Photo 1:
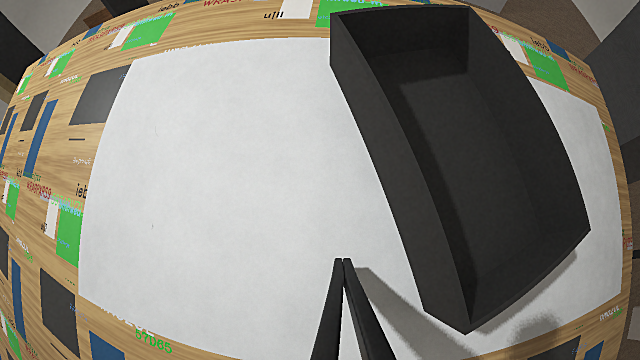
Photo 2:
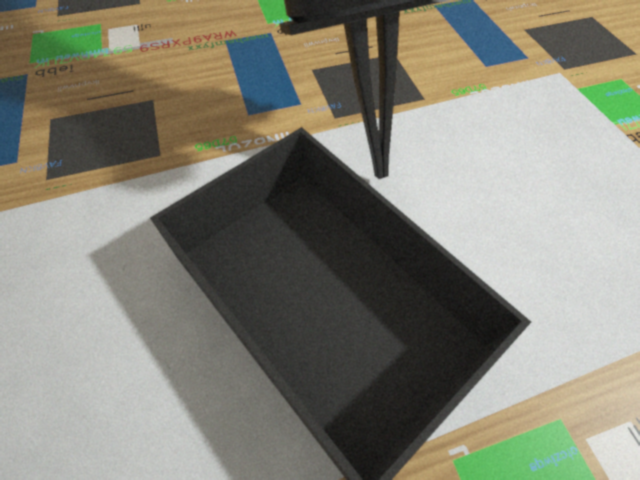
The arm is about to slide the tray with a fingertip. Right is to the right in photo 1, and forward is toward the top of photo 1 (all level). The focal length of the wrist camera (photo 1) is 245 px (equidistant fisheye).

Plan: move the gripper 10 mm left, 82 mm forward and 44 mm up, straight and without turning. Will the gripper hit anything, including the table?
No.
